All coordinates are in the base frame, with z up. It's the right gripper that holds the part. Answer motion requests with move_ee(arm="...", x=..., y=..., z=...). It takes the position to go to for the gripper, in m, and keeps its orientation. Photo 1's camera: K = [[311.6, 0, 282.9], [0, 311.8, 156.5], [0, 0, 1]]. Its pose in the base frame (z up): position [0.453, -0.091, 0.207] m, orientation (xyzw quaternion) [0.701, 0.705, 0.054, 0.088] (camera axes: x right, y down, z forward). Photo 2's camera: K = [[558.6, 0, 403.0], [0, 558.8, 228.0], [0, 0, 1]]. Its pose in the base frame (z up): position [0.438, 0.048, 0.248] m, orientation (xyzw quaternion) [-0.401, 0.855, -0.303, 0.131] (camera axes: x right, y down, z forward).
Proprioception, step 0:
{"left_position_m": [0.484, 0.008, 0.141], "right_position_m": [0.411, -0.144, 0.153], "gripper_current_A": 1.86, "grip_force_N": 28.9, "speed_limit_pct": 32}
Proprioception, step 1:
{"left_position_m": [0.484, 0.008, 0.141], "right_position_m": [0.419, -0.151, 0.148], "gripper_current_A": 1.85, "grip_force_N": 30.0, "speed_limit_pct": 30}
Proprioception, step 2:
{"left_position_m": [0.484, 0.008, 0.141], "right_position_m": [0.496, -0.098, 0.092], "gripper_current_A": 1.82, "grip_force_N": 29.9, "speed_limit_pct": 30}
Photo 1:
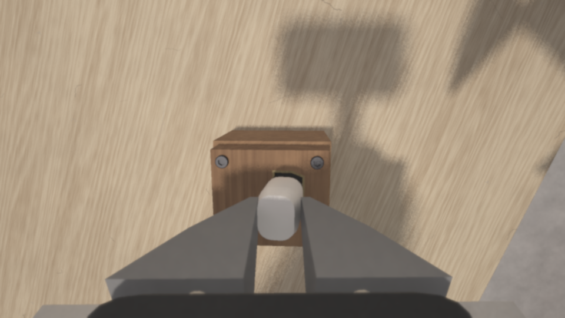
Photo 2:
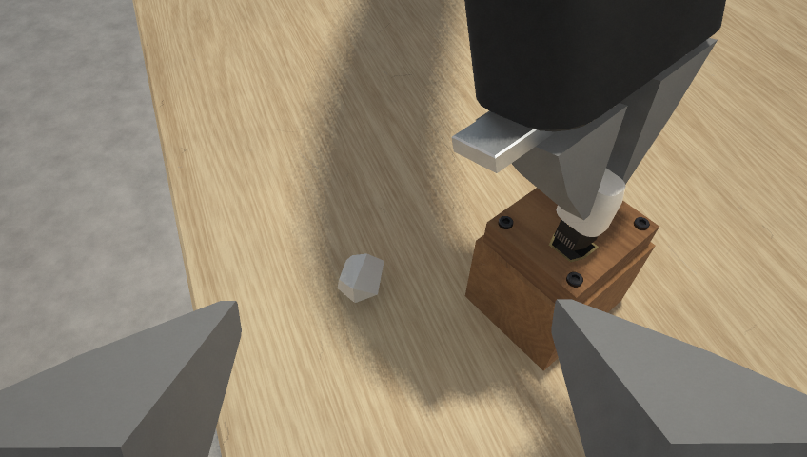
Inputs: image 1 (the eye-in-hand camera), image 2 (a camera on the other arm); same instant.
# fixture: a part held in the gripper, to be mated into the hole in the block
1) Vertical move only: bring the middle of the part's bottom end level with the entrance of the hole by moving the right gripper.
move_ee(arm="right", x=0.496, y=-0.098, z=0.088)
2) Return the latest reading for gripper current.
1.82 A
